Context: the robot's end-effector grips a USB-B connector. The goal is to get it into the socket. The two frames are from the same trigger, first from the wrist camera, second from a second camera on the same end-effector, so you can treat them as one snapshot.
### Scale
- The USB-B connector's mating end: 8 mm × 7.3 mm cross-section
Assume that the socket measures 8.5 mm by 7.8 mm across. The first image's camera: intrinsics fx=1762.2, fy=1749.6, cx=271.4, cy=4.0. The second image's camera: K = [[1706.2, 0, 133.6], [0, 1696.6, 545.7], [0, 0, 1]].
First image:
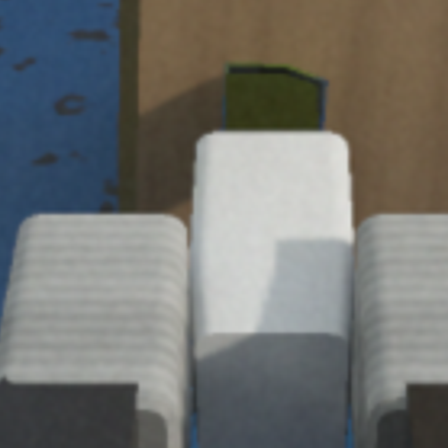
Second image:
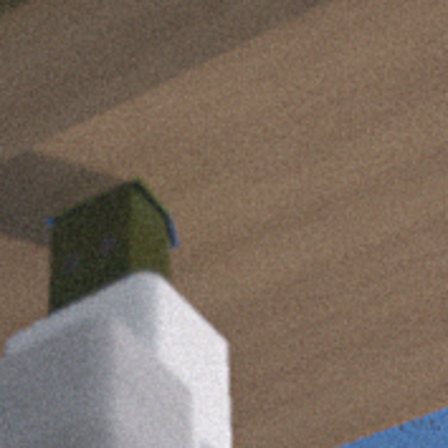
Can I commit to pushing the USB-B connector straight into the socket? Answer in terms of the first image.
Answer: No. Twist the USB-B connector 3.2° clockwise, as seen from its back end. Then push it straight in.

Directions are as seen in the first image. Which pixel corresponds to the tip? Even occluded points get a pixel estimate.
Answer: (271, 111)

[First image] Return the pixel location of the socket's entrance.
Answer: (274, 109)

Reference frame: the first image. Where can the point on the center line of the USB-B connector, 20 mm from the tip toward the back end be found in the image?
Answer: (271, 274)

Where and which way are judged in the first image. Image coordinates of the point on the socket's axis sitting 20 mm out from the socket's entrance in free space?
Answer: (274, 271)

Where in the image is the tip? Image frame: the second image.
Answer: (117, 230)

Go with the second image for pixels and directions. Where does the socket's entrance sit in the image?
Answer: (119, 229)

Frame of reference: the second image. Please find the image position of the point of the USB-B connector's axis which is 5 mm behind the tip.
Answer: (116, 274)

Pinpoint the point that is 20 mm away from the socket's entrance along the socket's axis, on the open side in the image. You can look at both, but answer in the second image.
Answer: (118, 420)

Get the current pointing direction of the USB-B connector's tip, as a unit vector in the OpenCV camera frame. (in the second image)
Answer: [0.00, -0.83, 0.56]

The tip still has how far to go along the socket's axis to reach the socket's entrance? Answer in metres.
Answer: 0.0002 m

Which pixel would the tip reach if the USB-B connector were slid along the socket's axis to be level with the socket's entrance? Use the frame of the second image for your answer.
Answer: (117, 228)

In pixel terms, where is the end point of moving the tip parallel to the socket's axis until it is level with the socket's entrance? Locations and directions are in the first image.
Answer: (271, 110)

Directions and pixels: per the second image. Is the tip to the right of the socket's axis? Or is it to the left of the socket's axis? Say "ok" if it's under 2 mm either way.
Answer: ok
